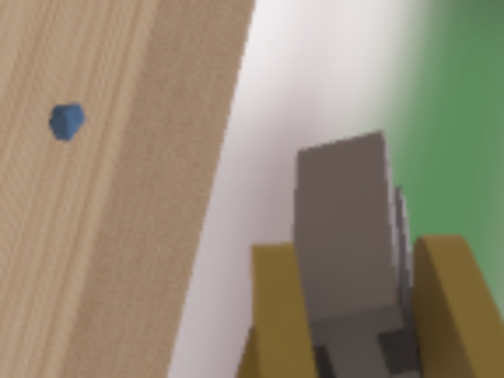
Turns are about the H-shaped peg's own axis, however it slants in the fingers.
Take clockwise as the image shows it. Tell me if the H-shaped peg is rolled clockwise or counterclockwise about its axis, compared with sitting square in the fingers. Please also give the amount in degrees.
15° counterclockwise
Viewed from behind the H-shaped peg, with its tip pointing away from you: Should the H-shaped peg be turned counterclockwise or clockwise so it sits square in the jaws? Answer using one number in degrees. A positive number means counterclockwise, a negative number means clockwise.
-15
